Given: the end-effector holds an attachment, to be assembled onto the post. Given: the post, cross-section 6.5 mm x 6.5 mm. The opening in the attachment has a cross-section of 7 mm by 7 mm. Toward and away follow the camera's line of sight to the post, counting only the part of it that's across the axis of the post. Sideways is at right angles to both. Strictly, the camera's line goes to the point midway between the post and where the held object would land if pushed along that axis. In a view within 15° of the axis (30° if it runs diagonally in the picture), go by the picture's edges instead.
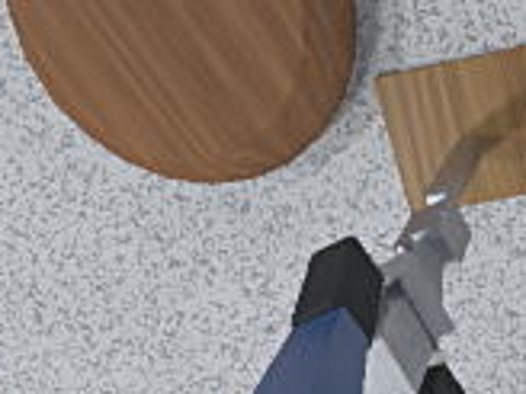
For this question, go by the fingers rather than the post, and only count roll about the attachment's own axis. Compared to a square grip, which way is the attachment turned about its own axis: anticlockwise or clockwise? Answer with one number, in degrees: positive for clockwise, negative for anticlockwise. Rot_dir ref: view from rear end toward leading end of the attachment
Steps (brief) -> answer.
Across its leading end, its midline runs from (430, 204) to (453, 244)
Square in the fingers, that would run from (430, 204) to (453, 244)
So it's rolled about 0°
Answer: 0
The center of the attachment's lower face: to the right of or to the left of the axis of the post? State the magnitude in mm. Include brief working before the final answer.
Leading end at (442, 224), post at (437, 204)
Gap along the axis ≈ 12.9 mm
Pushed straight on, it lands at (450, 209)
Its miss has a component of 13.4 px to the right
Scale that way ≈ 4.01 px/mm
Offset = 13.4 / 4.01 = 3.3 mm
Answer: 3.3 mm right
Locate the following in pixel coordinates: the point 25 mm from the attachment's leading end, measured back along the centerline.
(426, 258)
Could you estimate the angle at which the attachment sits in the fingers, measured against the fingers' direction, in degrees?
12
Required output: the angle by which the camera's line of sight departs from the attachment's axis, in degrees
19
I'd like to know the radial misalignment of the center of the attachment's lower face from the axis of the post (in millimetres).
3.4
